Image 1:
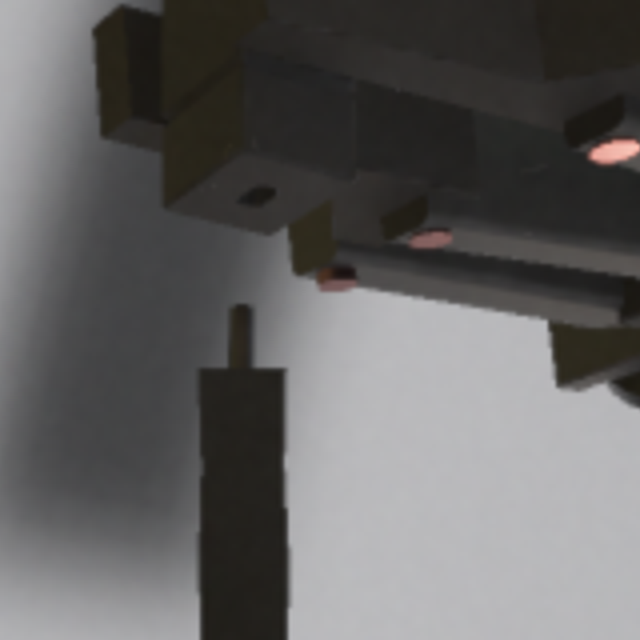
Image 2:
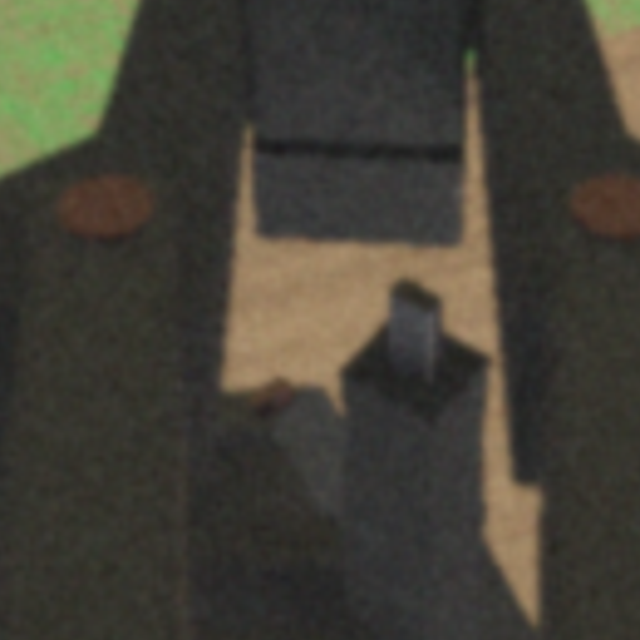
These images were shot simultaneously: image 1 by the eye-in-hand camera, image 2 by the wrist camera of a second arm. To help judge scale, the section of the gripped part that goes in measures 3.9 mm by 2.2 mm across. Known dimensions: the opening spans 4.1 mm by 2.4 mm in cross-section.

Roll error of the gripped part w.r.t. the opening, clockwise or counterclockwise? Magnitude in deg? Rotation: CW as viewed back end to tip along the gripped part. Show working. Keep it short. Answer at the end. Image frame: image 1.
Across its tip, its midline runs from (228, 312) to (253, 312)
Matched to the opening, that would run from (230, 310) to (251, 314)
So it's rolled about 32° counterclockwise
Answer: counterclockwise, 32°
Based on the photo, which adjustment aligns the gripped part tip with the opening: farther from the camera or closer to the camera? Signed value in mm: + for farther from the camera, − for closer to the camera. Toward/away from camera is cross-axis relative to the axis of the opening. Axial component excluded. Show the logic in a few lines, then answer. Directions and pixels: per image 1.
Image 1: tip at (241, 312), opening at (257, 197)
Image 2: tip at (415, 295), opening at (364, 184)
Let g be the gap along the axis, d the offset away from image 1's camera, and s the offset to the right in image 1
s ≈ -1.5 mm
In image 1 it looks 9.7 mm out along the axis: 0.91 g + 0.42 d = 9.7
In image 2 it looks 3.5 mm across the axis (right is positive): 0.79 d - 0.61 s = 3.5
Solving: g = 9.1 mm, d = 3.3 mm
Answer: -3.3
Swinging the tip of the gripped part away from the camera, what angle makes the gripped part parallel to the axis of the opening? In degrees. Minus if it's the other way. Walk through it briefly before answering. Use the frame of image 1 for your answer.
If it were straight, the gripped part would be seen about 69° from end-on
It's seen about 69° from end-on
Its back end leans 69 - 69 = 0°
Answer: 0
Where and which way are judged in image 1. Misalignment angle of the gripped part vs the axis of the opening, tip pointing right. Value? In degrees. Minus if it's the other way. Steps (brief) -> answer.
Tip at (241, 312)
20 mm back along its center line: (243, 538)
If it were straight, that would be at (243, 538)
The difference has a component of 0.0 px left
At about 11.98 px/mm, that's 0.0 / 11.98 = 0.0 mm
Its back end leans asin(0.0 / 20) = 0° that way
Answer: 0
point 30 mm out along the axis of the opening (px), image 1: (261, 538)
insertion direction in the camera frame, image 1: [0.00, -0.97, 0.23]
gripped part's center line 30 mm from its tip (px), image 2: (413, 589)
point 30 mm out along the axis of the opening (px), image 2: (366, 496)
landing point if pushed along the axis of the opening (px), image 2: (416, 192)
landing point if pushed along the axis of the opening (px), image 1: (240, 213)
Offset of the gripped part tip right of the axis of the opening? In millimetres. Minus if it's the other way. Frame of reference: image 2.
3.5
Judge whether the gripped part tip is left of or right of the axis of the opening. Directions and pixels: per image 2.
right
